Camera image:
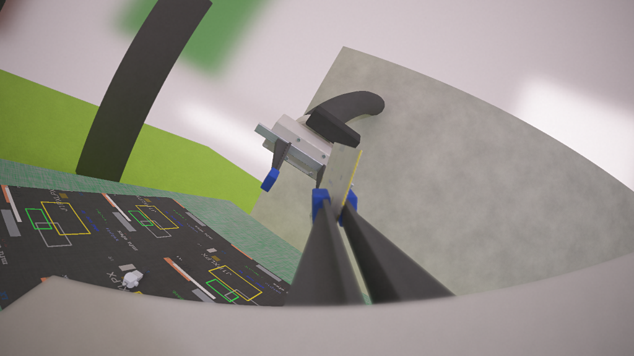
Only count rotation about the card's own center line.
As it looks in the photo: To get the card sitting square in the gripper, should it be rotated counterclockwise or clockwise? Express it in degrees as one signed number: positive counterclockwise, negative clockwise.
18
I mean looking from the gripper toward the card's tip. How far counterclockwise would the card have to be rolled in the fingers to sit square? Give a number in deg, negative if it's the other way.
18
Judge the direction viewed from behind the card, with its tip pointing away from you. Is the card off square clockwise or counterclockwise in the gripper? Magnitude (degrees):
Clockwise, 18°
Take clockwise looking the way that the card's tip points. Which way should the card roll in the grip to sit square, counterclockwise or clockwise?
Counterclockwise
